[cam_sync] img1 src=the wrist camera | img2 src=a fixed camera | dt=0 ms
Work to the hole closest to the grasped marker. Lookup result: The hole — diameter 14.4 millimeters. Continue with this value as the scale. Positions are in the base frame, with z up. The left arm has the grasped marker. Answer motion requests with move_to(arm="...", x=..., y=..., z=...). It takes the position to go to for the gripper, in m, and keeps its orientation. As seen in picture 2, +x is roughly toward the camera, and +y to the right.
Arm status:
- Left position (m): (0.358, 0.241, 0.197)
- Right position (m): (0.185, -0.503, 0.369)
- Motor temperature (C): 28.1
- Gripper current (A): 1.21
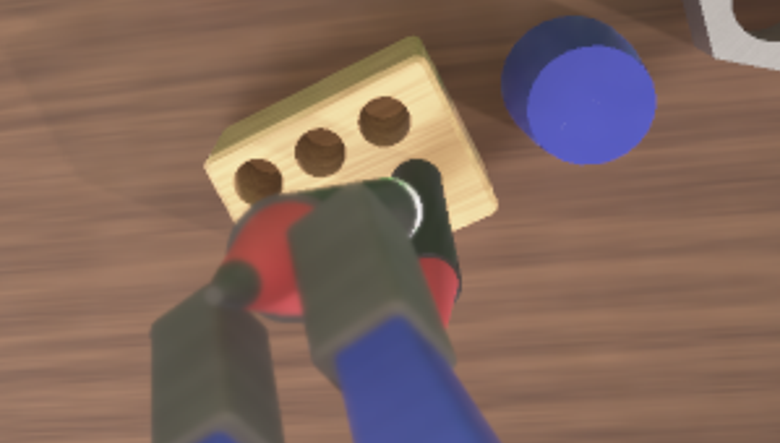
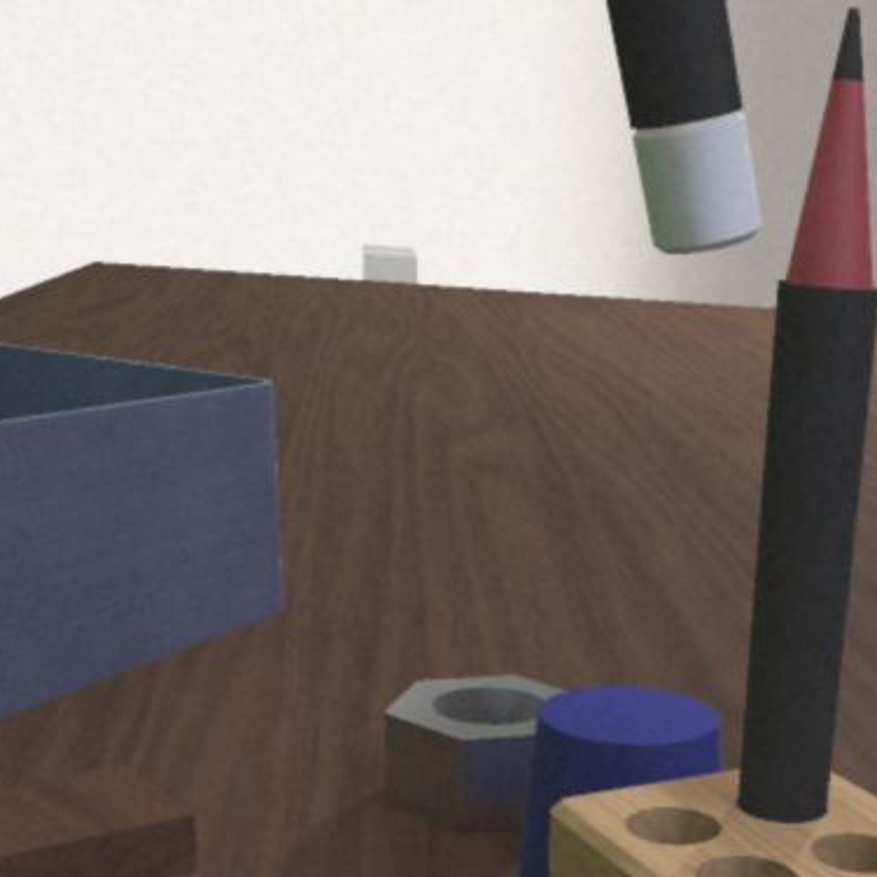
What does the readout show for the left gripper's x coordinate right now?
0.358
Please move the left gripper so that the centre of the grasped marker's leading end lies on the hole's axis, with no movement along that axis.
move_to(arm="left", x=0.358, y=0.241, z=0.197)
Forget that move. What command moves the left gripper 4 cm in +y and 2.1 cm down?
move_to(arm="left", x=0.358, y=0.281, z=0.176)
